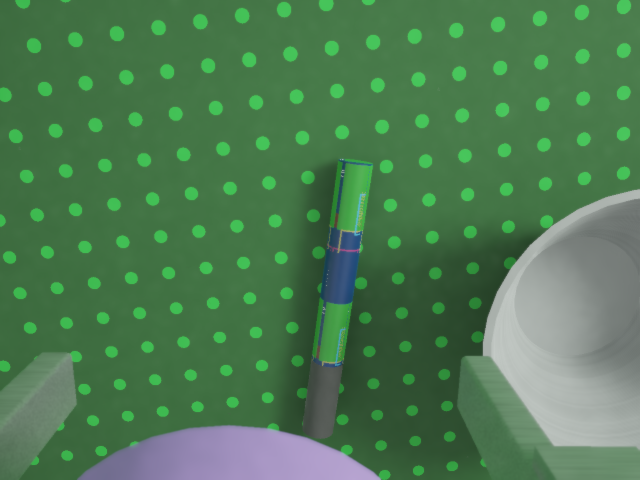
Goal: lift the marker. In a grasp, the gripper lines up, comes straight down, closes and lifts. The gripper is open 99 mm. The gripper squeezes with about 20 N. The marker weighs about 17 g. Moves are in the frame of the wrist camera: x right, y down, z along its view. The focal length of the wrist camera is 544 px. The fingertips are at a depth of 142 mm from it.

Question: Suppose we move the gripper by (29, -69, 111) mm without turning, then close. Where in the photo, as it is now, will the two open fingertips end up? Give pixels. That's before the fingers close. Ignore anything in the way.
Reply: (247, 168) and (459, 171)

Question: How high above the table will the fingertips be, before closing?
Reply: 5 mm

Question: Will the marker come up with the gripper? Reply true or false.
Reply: true
